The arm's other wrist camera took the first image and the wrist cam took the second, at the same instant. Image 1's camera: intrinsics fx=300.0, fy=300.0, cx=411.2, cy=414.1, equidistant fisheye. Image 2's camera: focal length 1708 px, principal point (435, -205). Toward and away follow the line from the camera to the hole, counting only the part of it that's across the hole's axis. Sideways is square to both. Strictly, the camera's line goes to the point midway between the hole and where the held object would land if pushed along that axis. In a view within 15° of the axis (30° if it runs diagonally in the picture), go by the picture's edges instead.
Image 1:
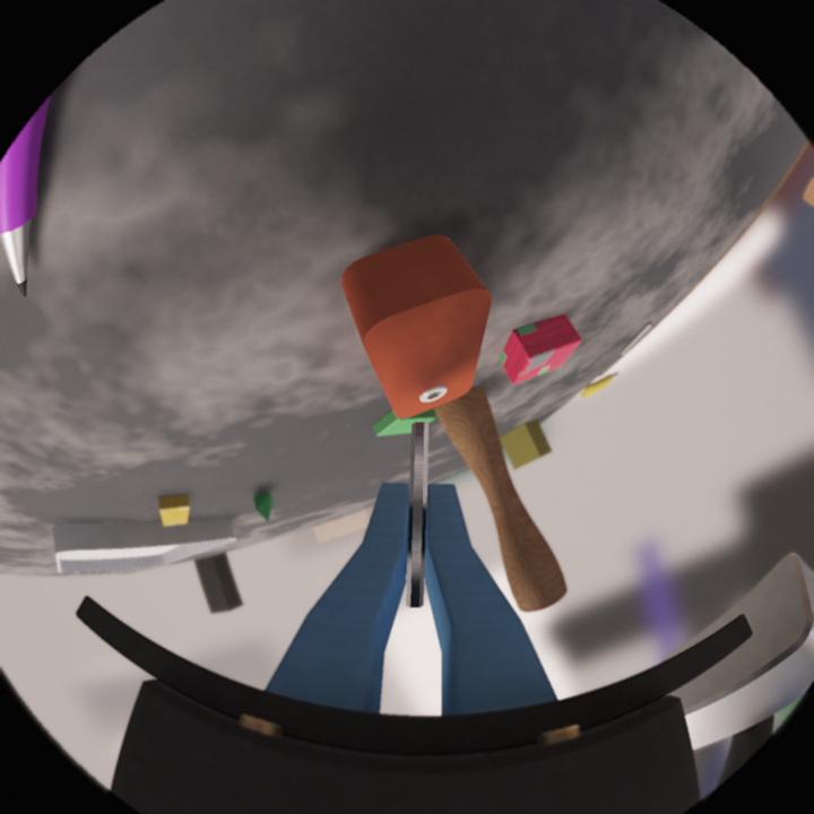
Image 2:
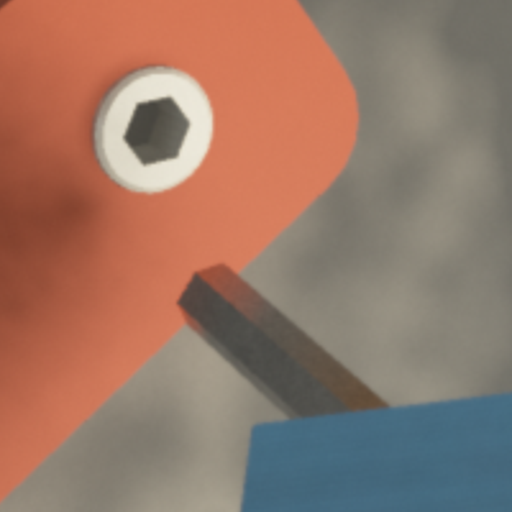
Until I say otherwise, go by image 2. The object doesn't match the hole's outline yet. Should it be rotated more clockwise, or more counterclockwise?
It should be rotated more counterclockwise.

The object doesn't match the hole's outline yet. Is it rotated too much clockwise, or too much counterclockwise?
It's rotated too much clockwise.

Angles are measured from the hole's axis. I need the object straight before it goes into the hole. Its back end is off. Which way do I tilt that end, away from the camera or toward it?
Toward the camera.

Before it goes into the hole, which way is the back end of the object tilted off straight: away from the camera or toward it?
The back end is tilted 21° away from the camera.
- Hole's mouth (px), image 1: (434, 395)
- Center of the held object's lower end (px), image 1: (420, 423)
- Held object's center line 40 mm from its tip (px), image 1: (415, 577)
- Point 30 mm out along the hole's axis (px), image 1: (476, 492)
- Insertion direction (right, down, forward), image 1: [-0.36, -0.88, 0.31]
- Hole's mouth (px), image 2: (157, 130)
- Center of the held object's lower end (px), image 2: (202, 291)
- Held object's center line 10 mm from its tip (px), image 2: (299, 377)
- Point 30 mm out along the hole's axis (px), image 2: (378, 229)
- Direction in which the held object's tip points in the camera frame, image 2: [-0.67, -0.33, 0.66]
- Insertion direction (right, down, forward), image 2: [-0.53, -0.01, 0.85]
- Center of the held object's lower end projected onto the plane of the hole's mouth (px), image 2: (156, 262)
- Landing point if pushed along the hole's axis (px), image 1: (409, 398)

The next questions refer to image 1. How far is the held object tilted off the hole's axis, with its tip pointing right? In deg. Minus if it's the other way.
+23

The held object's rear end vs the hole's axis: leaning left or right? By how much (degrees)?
Left, 23°
